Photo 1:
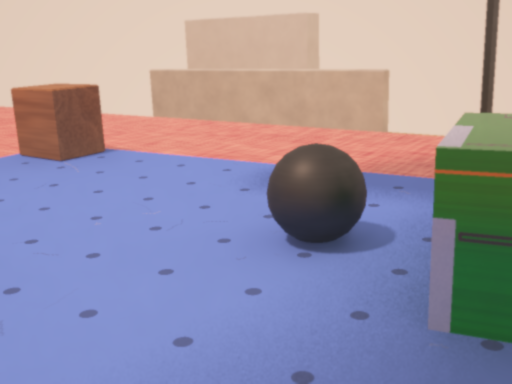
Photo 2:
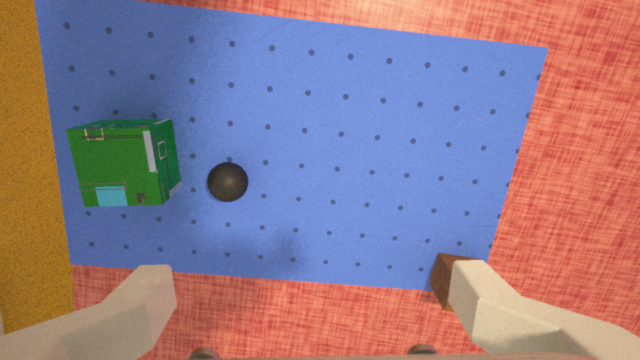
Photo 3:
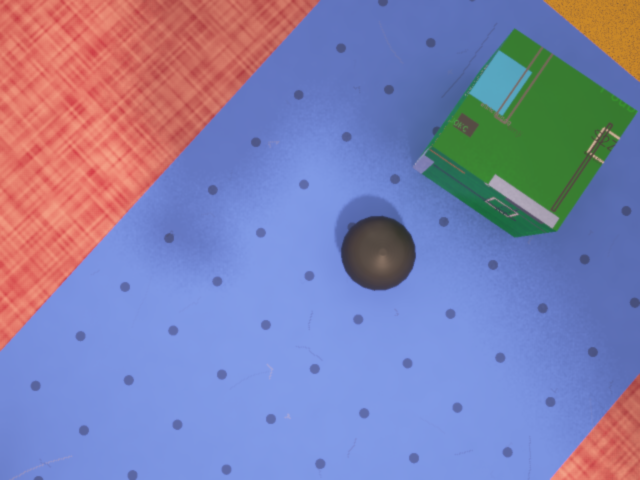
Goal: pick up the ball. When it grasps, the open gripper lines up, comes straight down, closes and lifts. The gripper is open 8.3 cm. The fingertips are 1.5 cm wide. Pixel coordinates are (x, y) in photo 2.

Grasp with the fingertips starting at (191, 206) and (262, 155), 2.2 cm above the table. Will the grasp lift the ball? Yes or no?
Yes
